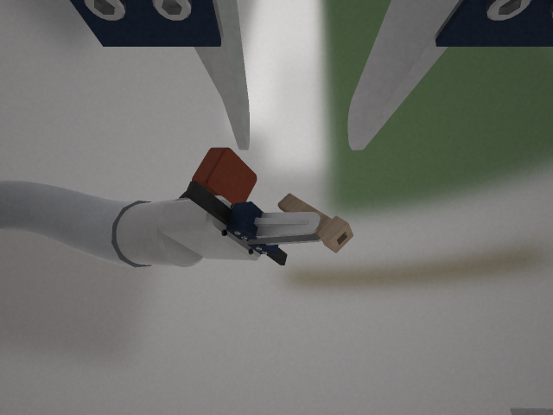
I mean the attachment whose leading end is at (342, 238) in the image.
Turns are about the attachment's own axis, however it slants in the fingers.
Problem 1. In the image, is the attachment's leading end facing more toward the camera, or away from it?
toward

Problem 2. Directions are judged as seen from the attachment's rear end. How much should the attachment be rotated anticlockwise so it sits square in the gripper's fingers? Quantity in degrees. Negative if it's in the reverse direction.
-11

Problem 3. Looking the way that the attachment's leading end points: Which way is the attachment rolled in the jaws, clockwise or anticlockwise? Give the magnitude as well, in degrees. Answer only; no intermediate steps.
anticlockwise, 11°
